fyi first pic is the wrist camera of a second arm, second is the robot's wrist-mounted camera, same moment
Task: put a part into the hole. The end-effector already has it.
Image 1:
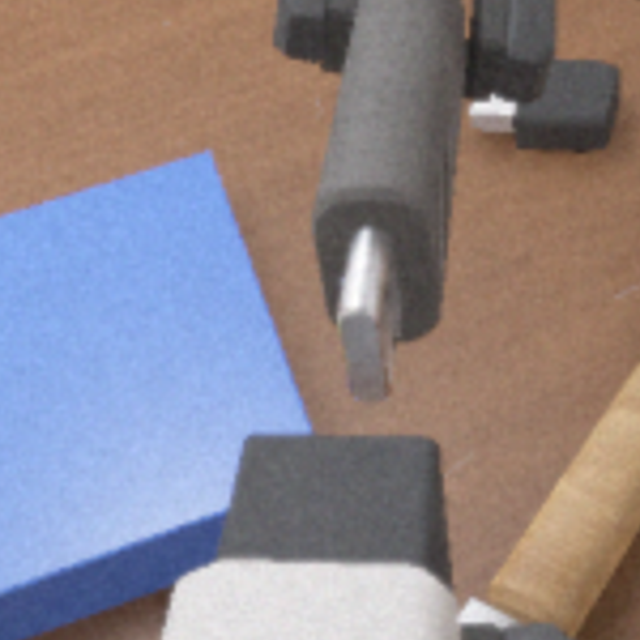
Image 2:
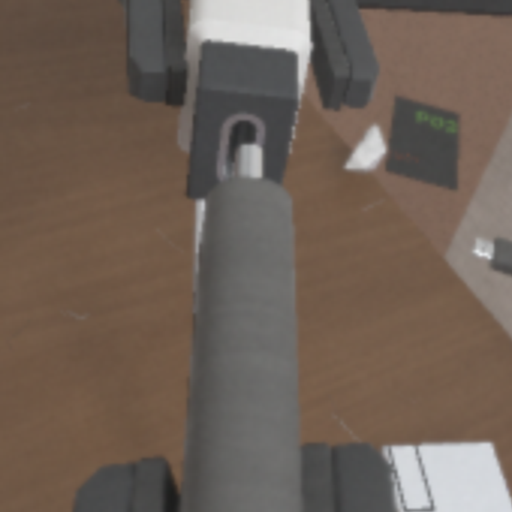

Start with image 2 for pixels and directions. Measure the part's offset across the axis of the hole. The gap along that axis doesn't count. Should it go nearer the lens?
No
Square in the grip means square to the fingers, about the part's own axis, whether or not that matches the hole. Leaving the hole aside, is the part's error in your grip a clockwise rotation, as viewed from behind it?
Yes
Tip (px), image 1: [364, 359]
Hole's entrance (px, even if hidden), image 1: [356, 522]
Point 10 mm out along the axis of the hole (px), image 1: [376, 386]
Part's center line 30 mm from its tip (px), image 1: [410, 62]
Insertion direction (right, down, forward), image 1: [-0.08, 0.66, -0.75]
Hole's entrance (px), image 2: [240, 151]
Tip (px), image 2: [245, 175]
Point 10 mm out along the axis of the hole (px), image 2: [238, 219]
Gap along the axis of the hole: 8.3 mm
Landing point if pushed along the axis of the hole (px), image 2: [246, 120]
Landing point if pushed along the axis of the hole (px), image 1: [346, 475]
